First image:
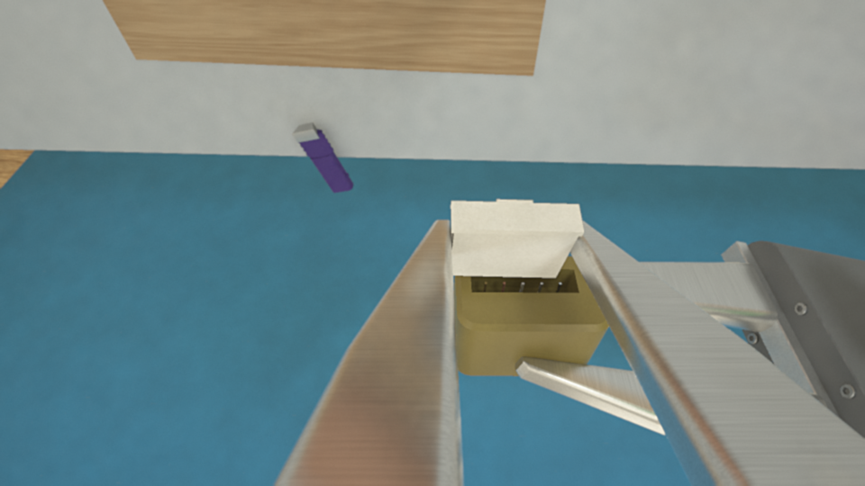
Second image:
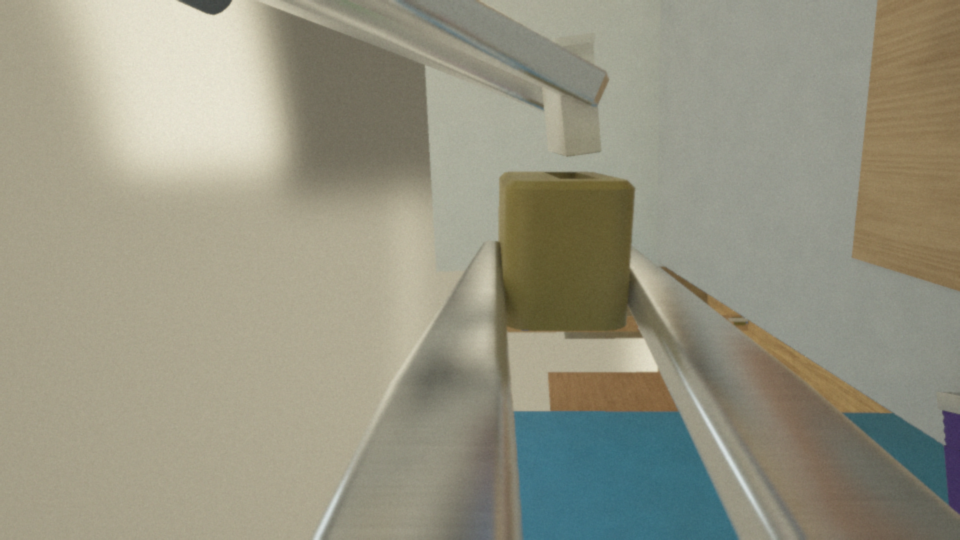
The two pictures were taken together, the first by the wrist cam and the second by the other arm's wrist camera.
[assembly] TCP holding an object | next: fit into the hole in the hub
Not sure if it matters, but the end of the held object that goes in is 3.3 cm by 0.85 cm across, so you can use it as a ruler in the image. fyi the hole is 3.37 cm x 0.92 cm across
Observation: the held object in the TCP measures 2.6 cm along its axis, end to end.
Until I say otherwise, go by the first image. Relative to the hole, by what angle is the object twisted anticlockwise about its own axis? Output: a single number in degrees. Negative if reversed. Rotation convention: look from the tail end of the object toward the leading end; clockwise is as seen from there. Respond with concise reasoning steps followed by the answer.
Across its leading end, its midline runs from (448,263) to (553,266)
Matched to the hole, that would run from (448,263) to (553,266)
So it's rolled about 0°
So: 0

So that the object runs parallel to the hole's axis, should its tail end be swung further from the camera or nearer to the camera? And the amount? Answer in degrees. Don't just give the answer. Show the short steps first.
If it were straight, the object would be seen about 38° from end-on
It's seen about 31° from end-on
Its tail end leans 38 - 31 = 7° nearer to the camera, so its leading end points further from the camera
So: 7° further

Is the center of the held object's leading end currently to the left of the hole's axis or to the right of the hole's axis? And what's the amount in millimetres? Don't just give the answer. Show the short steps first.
Leading end at (501,264), hole at (523,280)
Gap along the axis ≈ 5.8 mm
Pushed straight in, it lands at (499,275)
Its miss has a component of 25.2 px to the left
Scale that way ≈ 3.17 px/mm
Offset = 25.2 / 3.17 = 7.9 mm
So: 7.9 mm left

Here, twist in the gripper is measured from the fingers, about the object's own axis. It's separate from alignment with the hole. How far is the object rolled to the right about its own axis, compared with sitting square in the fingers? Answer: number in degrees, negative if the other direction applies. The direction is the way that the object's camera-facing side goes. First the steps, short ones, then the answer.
Across its leading end, its midline runs from (448,263) to (553,266)
Square in the fingers, that would run from (448,263) to (553,265)
So it's rolled about 0°
So: 0
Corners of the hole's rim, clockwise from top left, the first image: (470,268), (574,269), (579,293), (471,292)
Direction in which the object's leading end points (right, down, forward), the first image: [-0.03, 0.53, 0.85]
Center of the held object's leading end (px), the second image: (572,151)
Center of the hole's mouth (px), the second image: (568,175)
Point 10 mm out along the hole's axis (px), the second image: (570,134)
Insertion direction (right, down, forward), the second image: [0.00, 0.97, 0.23]
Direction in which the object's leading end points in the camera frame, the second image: [0.14, 0.96, 0.25]
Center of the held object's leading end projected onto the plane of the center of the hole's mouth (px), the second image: (571,173)
